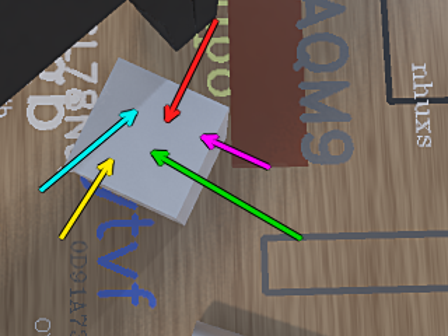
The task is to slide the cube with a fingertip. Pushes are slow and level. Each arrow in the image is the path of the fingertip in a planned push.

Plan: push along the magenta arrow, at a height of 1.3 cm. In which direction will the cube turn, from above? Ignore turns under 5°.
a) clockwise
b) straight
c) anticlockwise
c

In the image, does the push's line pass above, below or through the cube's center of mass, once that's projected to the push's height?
Above it

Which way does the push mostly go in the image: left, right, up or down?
left

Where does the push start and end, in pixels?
From (268, 166) to (203, 137)
